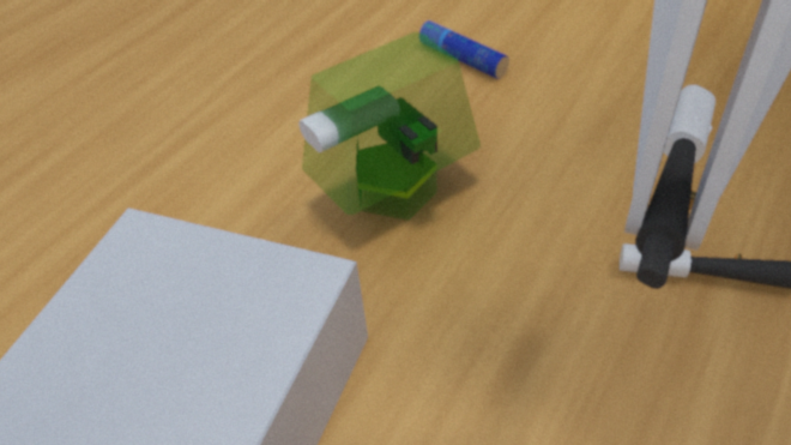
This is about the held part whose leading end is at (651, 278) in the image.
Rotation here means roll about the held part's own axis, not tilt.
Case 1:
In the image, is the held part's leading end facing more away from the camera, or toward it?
Toward
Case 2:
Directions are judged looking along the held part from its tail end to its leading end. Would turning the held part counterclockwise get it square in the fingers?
No
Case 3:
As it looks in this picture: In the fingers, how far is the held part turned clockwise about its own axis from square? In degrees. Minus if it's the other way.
18
